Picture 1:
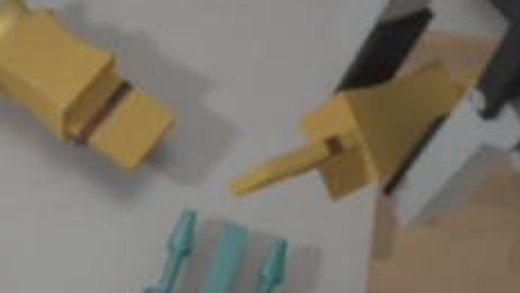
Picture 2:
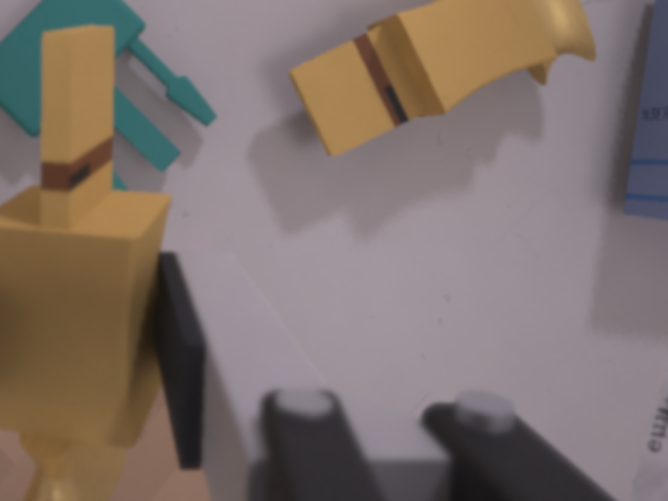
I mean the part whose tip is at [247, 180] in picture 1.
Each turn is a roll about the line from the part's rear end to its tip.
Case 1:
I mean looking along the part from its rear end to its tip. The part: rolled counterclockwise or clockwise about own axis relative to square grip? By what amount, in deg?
counterclockwise, 16°
